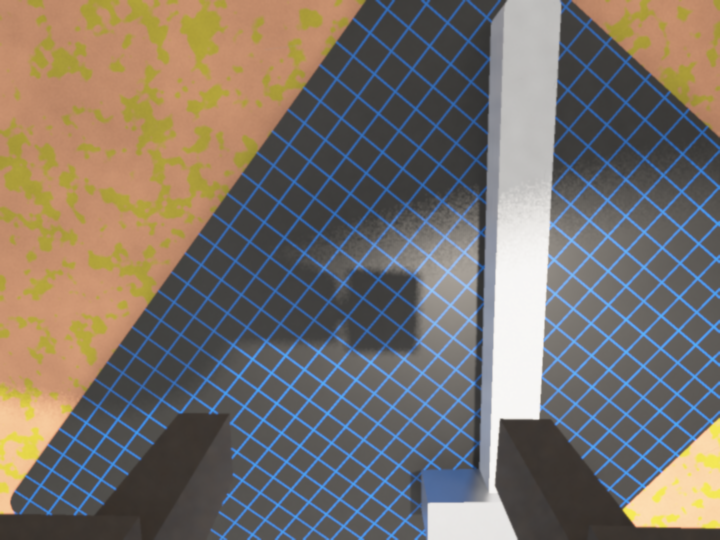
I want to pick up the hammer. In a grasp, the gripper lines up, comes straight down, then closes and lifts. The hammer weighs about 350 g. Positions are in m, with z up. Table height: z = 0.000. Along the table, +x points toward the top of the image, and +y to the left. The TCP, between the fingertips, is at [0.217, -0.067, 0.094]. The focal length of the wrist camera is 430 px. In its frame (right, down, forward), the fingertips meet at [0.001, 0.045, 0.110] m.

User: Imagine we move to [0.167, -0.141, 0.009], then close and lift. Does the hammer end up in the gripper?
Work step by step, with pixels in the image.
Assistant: Open fingertips: [450, 435] and [594, 437]
Their height above the table: 0.009 m
Way in: clear.
The fingers overlap it by 0.008 m from their tips.
Width at the pads: 0.021 m
Once gripped, the pads press on it head-on.
Weight: about 350 g
Center of mass: [502, 477], 0.020 m horizontally from the middle of where it's gripped
The pads can hold that.
Answer: Yes
